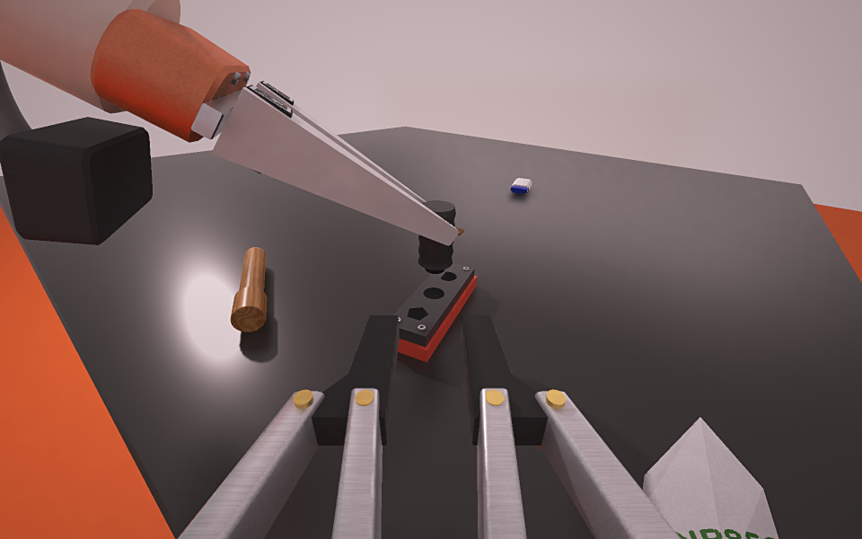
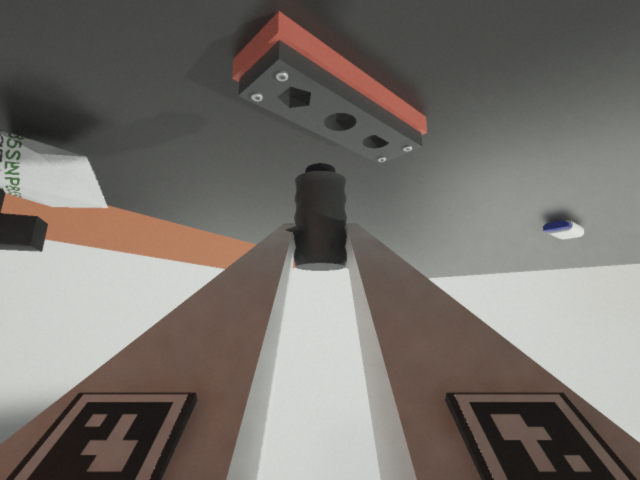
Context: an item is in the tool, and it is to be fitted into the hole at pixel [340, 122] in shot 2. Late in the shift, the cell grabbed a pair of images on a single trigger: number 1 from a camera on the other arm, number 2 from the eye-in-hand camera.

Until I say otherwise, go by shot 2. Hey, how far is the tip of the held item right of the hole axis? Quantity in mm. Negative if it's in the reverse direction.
-9.1

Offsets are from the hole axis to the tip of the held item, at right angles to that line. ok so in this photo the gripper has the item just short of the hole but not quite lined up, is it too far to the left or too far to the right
too far to the left

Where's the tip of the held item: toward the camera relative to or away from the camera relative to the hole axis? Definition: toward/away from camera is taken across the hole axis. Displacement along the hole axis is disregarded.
Toward

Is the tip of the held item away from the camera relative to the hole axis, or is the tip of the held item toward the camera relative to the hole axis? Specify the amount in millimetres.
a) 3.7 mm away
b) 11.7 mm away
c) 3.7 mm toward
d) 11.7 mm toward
c

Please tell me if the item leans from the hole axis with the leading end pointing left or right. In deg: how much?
0°

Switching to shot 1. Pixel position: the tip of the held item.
(434, 269)

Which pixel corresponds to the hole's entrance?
(433, 293)

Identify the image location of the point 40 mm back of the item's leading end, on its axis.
(437, 210)

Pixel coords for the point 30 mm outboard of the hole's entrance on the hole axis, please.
(435, 255)

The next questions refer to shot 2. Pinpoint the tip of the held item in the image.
(320, 169)

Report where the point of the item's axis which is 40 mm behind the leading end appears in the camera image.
(320, 259)

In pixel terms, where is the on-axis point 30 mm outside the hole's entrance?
(341, 183)

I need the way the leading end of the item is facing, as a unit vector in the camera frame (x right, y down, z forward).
[0.00, -0.97, 0.23]

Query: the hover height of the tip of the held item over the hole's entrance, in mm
25.1 mm

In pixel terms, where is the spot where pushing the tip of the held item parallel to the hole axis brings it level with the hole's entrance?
(320, 118)

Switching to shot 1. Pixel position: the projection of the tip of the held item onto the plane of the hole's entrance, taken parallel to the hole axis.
(433, 301)
